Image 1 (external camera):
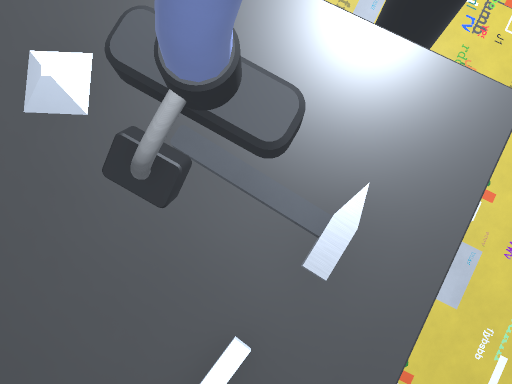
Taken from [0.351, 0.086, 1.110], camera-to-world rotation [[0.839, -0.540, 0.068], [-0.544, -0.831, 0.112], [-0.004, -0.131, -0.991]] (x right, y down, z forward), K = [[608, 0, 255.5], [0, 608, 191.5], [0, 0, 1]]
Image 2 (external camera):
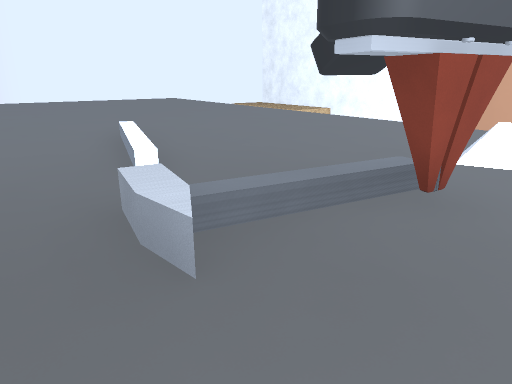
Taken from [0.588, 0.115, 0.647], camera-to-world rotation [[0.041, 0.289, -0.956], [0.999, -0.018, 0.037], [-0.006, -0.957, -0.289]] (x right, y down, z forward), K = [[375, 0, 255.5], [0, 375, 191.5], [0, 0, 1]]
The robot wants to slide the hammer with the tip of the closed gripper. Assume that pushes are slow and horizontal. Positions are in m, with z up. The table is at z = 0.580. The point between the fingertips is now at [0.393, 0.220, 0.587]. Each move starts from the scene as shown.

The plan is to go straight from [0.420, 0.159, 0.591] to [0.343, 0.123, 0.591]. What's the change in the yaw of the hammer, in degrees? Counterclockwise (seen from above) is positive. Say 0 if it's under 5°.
47

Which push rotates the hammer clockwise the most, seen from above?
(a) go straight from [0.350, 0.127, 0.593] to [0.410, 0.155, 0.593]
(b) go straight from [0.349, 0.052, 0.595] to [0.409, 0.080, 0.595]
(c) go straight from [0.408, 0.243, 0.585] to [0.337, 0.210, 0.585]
(a)

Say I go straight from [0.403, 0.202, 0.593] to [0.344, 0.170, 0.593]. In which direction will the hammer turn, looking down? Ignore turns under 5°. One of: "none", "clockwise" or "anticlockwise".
anticlockwise
